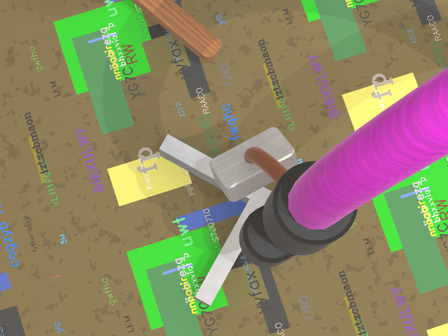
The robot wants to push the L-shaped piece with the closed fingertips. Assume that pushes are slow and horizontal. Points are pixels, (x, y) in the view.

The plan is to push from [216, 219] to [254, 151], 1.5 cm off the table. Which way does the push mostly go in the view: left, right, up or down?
up

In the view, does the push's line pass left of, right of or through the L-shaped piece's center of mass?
Through it

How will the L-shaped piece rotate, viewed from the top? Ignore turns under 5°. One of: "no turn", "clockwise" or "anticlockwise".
no turn
